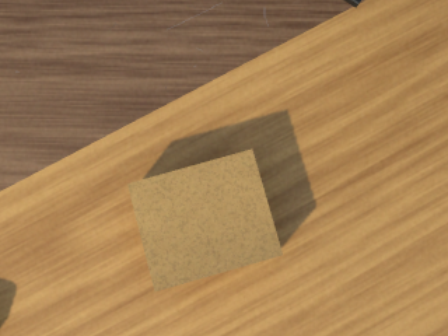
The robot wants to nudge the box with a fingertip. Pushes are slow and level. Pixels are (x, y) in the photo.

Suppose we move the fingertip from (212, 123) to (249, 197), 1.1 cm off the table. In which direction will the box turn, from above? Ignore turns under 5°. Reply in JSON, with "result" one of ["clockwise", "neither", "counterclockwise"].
{"result": "clockwise"}
